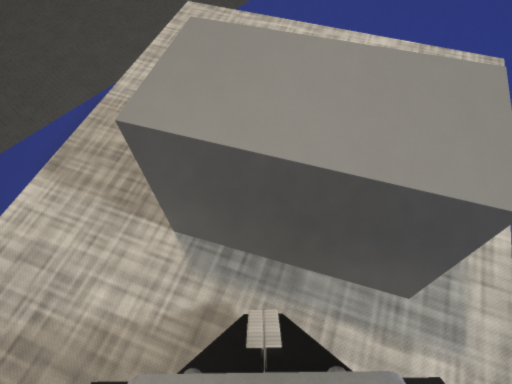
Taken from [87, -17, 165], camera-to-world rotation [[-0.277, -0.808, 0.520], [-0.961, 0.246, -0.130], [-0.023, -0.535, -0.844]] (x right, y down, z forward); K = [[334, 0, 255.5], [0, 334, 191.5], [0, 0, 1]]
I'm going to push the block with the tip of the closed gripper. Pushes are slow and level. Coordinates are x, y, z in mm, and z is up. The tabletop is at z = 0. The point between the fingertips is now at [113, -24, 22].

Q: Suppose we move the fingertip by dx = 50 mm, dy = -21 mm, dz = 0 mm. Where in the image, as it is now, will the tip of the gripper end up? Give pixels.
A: [274, 209]

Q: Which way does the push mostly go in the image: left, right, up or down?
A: up

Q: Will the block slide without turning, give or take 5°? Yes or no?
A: No
